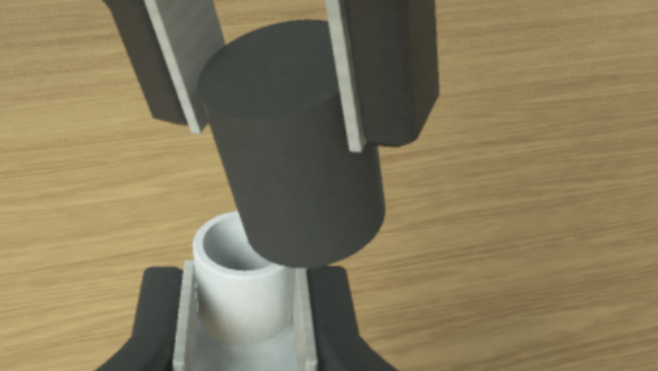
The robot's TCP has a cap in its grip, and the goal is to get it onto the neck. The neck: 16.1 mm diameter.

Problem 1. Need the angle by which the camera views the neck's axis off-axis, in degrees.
49°

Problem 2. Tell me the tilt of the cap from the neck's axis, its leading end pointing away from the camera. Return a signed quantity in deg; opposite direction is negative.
4

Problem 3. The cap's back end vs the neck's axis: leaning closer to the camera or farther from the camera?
Closer

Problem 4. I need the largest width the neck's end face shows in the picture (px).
103 px

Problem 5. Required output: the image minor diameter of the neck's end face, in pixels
68 px

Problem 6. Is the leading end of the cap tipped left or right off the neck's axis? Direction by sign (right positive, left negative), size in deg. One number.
13

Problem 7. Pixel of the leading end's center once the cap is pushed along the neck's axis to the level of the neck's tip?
[312, 243]

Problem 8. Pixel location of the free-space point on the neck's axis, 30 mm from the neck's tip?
[243, 63]

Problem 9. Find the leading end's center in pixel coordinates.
[314, 217]

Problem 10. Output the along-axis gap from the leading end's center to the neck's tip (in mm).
5.2 mm

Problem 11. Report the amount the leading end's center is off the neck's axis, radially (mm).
10.4 mm
